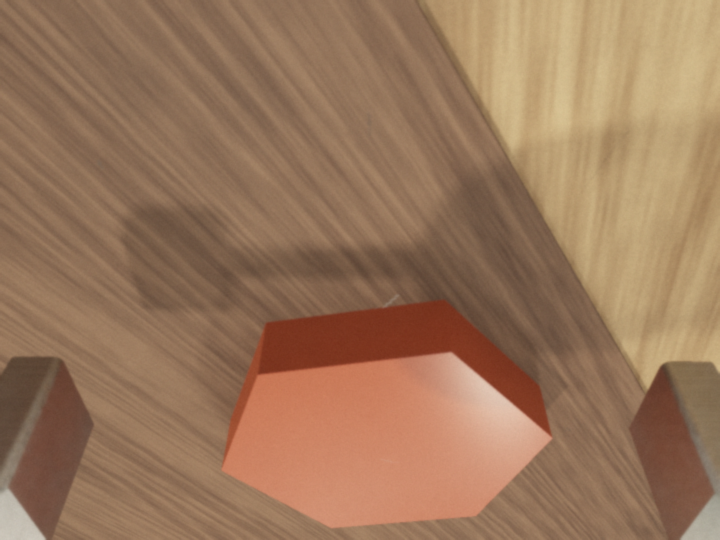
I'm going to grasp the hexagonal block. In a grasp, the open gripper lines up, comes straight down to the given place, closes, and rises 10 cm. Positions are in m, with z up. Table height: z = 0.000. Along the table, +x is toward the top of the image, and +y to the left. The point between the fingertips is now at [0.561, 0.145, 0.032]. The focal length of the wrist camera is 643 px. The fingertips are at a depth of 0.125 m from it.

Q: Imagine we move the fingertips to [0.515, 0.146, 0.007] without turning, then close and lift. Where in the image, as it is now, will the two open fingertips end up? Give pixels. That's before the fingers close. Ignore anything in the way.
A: [156, 421] and [559, 424]

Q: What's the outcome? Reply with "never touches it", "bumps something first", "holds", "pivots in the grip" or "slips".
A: holds

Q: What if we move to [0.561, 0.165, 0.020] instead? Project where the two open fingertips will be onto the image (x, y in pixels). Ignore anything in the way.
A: [6, 345] and [531, 349]

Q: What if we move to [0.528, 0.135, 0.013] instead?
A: [182, 413] and [618, 416]

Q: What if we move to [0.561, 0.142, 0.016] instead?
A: [120, 331] and [634, 335]

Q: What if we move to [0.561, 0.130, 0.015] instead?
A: [174, 328] and [686, 332]

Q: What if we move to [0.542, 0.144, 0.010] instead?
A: [138, 365] and [594, 369]
